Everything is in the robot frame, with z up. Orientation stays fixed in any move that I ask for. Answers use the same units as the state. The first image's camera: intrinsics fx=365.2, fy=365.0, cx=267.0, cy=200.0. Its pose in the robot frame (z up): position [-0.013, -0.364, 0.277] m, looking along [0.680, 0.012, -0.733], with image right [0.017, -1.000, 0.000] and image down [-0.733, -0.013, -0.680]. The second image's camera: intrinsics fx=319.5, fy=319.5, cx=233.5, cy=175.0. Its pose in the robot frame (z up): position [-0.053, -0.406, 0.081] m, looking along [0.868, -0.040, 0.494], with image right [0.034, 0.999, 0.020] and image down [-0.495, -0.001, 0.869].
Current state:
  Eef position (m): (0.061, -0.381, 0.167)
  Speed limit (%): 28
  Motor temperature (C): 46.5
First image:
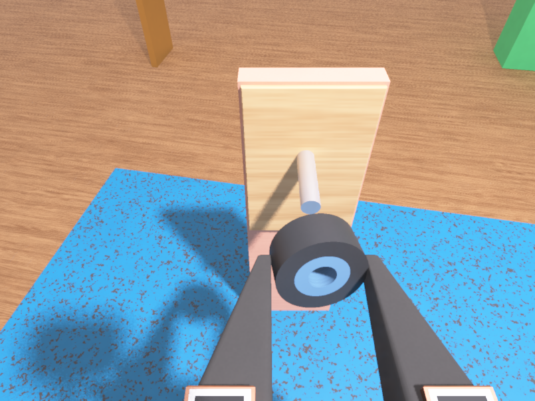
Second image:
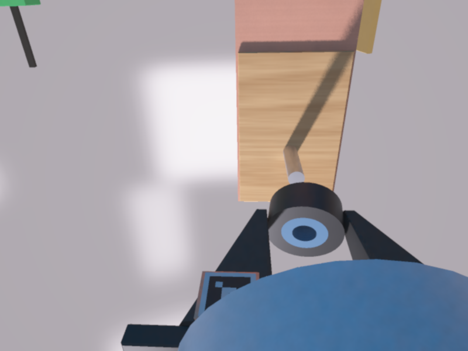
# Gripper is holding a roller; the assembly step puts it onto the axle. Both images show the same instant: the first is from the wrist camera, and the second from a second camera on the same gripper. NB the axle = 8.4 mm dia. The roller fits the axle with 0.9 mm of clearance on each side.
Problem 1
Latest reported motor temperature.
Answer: 46.5 C
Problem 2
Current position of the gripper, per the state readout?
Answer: (0.061, -0.381, 0.167)
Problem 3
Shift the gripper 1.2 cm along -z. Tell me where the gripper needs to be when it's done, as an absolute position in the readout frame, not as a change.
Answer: (0.061, -0.381, 0.155)
